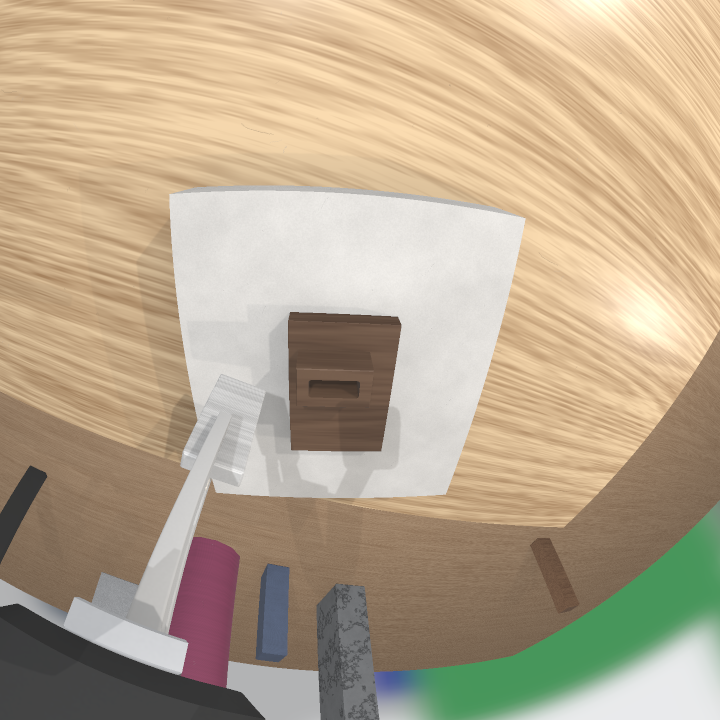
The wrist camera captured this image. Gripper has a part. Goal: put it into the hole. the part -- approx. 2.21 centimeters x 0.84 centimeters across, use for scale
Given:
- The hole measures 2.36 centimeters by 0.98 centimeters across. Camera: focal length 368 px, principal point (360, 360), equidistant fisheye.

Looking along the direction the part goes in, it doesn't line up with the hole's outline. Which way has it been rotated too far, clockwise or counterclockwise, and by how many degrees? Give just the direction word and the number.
clockwise 20
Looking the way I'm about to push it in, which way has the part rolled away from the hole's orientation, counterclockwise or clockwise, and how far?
Clockwise, 20°.
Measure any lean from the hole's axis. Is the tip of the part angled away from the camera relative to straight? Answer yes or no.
yes
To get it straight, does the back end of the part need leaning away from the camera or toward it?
Away from the camera
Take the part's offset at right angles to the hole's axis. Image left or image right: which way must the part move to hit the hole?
Image right
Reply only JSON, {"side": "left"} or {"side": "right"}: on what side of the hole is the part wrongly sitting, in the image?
{"side": "left"}
